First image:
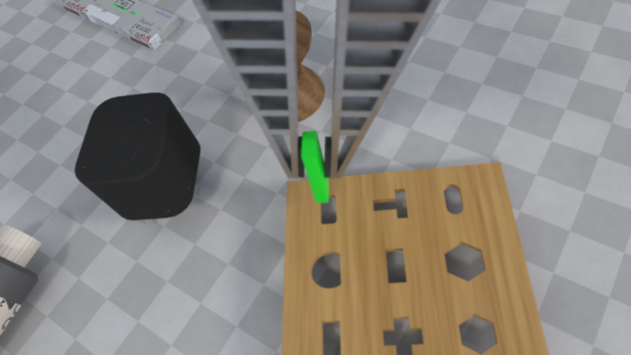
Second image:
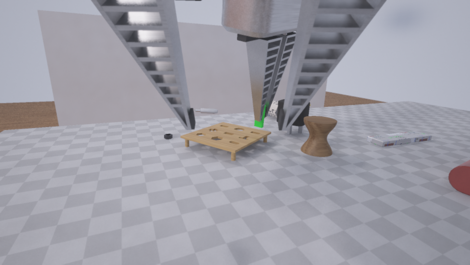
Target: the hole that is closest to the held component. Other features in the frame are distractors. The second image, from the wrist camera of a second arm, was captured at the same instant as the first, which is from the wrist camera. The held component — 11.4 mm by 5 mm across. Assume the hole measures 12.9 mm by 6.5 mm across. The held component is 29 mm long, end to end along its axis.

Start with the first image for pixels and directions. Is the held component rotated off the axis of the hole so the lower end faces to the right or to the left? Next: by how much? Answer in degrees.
1° left
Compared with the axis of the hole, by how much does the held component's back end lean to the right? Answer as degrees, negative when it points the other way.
1
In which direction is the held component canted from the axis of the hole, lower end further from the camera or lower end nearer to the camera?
Nearer
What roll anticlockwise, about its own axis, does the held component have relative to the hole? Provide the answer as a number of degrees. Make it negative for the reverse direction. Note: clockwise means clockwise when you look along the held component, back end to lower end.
-1
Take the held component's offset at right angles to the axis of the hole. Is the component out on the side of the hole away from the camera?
Yes
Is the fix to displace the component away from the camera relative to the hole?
No
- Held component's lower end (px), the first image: (322, 190)
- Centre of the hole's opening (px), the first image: (328, 209)
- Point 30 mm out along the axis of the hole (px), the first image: (315, 169)
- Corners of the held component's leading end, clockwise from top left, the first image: (315, 178), (328, 177), (328, 202), (315, 203)
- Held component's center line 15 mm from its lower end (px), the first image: (315, 167)
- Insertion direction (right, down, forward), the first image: [0.17, 0.51, 0.84]
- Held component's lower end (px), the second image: (258, 126)
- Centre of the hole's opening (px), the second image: (255, 132)
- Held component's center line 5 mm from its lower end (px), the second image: (259, 122)
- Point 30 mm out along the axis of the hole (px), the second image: (256, 110)
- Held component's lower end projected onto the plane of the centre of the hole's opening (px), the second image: (258, 133)
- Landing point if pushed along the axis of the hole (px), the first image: (325, 200)
